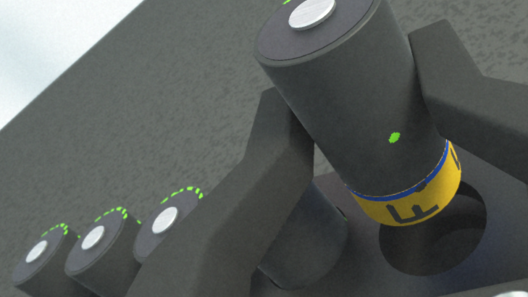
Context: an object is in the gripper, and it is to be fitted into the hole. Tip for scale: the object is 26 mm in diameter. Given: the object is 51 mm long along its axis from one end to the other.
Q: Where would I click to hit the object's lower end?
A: (407, 179)

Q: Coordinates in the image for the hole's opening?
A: (429, 223)

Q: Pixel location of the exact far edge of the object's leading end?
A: (385, 148)

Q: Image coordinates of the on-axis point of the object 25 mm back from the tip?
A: (367, 109)

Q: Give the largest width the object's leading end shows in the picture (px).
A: 107

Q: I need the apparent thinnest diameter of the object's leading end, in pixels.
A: 83

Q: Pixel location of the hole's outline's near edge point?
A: (458, 264)

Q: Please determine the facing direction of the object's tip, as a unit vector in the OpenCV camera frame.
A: [0.45, 0.68, 0.58]

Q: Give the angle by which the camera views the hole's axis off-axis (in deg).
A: 41

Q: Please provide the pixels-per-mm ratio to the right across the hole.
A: 4.2

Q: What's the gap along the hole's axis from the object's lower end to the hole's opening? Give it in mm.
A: 9.0 mm

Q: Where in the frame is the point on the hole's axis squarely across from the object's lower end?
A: (413, 201)

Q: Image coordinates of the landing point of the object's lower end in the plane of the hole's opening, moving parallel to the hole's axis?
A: (422, 201)

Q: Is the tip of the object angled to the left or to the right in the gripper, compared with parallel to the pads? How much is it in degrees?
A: 0 degrees

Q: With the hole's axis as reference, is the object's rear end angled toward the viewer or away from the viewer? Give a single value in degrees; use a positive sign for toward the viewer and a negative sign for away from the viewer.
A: 6

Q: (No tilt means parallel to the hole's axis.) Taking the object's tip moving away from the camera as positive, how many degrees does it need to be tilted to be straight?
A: -6°

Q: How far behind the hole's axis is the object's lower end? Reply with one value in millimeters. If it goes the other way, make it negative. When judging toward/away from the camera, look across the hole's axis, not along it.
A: 7.0

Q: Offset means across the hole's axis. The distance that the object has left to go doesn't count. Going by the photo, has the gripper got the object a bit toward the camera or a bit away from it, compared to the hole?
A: A bit away from the camera, 7.0 mm.

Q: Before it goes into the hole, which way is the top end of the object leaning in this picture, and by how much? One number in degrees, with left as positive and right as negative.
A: -4°

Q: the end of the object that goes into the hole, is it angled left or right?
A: left
